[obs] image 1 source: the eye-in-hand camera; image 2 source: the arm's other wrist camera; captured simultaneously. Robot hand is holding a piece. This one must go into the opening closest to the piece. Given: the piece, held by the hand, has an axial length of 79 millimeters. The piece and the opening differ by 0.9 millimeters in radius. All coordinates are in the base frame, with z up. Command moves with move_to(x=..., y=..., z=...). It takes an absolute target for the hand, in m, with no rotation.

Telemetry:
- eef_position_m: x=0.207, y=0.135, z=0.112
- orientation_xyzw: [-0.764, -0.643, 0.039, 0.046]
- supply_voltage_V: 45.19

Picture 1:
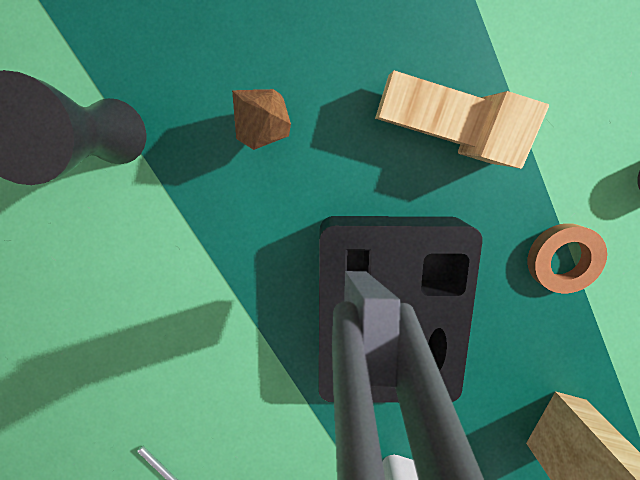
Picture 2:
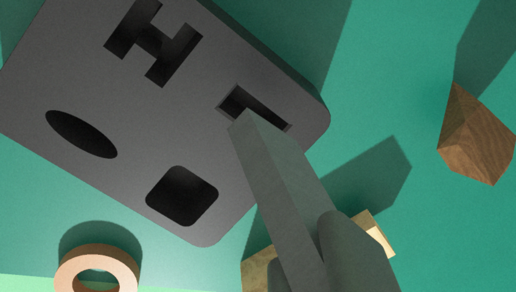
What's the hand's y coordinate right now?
0.135
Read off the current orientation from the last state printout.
[-0.764, -0.643, 0.039, 0.046]
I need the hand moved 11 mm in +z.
move_to(x=0.207, y=0.135, z=0.123)
